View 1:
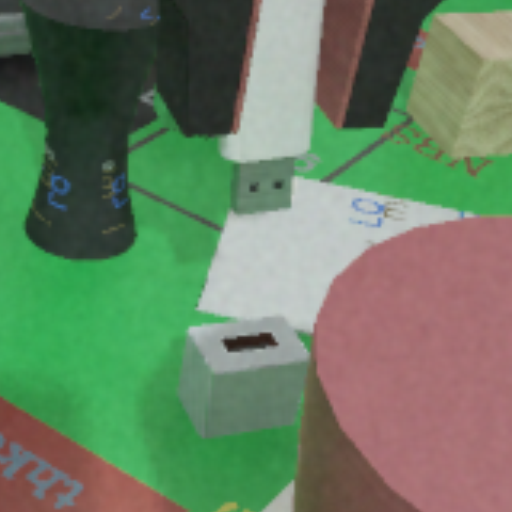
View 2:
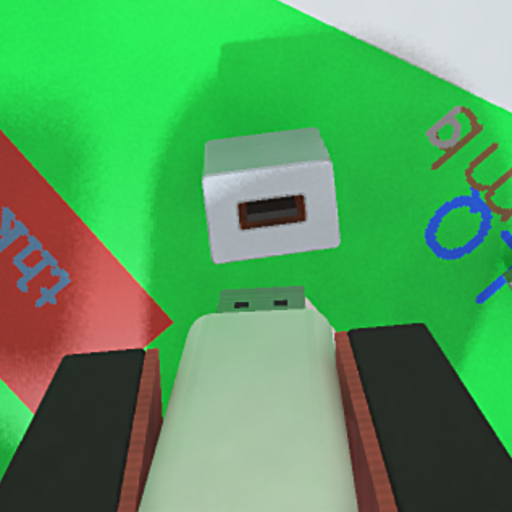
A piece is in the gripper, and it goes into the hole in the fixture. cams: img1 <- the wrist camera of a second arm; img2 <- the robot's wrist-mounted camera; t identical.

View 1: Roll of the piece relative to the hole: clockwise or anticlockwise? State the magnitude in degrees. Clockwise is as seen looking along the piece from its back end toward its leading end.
clockwise, 3°

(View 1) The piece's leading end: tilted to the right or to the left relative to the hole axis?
right

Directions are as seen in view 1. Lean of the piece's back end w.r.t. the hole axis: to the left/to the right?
left

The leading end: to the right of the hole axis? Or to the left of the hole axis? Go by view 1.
left

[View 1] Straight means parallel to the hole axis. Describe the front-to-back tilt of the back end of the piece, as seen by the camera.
Leaning away from the camera

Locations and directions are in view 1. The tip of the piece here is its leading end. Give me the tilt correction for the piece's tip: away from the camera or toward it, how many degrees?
Away from the camera, 5°
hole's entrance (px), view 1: (249, 342)
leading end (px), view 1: (260, 208)
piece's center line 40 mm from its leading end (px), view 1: (274, 1)
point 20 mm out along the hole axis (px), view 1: (266, 268)
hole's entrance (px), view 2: (272, 212)
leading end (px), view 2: (263, 303)
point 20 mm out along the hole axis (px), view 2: (280, 265)
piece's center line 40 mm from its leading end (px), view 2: (250, 501)
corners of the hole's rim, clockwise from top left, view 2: (237, 203), (303, 194), (306, 221), (240, 230)
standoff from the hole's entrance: 33.7 mm
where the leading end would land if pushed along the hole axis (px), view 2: (253, 204)
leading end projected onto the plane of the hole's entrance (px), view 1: (233, 339)

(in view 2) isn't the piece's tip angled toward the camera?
no

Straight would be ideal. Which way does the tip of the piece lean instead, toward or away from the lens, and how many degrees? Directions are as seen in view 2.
Away from the lens, 8°
